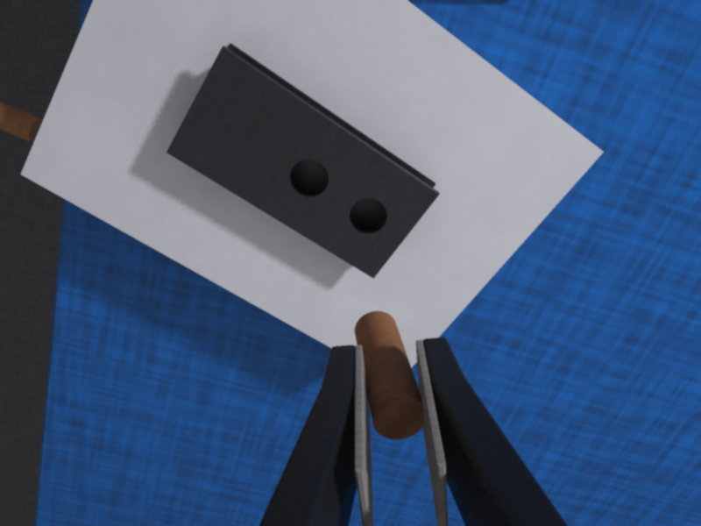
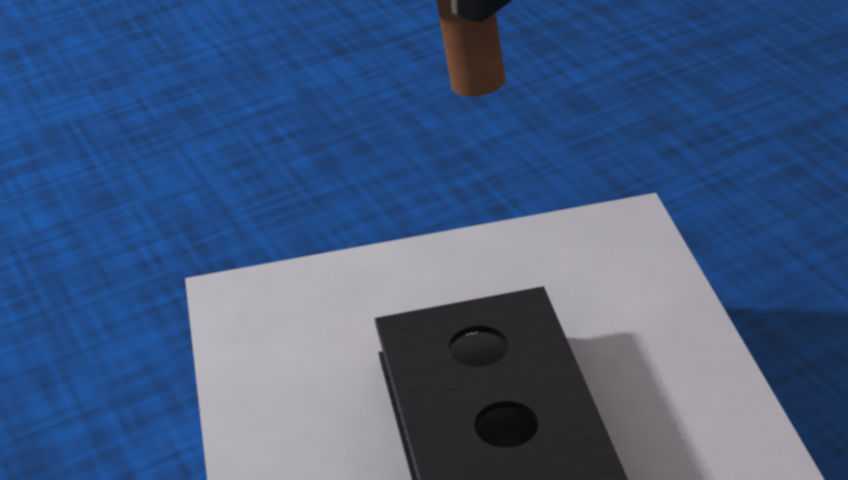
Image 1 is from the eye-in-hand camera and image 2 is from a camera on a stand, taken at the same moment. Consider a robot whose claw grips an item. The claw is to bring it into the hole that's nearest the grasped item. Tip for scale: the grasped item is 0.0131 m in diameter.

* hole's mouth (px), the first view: [368, 216]
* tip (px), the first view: [375, 329]
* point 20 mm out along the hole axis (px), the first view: [369, 234]
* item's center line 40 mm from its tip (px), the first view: [399, 417]
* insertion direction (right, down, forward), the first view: [0.01, -0.44, 0.90]
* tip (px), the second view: [478, 82]
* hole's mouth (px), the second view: [478, 345]
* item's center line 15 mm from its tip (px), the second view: [469, 26]
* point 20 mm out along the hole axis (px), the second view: [475, 290]
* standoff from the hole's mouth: 80.6 mm
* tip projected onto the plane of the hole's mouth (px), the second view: [490, 333]
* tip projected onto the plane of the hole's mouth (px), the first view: [370, 228]
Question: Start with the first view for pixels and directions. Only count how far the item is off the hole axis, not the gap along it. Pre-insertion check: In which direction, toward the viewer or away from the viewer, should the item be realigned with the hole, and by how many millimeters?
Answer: Toward the viewer, 5.9 mm
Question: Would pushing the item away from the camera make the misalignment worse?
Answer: Yes
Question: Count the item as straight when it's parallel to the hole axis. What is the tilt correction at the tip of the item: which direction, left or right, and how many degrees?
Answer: Right, 6°
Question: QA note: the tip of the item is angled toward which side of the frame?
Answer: Left
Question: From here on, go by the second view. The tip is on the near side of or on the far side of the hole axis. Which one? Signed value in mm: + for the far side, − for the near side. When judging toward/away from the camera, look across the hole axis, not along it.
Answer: 4.8
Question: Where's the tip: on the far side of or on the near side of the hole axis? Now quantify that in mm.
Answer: far side, 4.8 mm
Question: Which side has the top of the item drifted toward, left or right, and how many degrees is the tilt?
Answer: Left, 6°
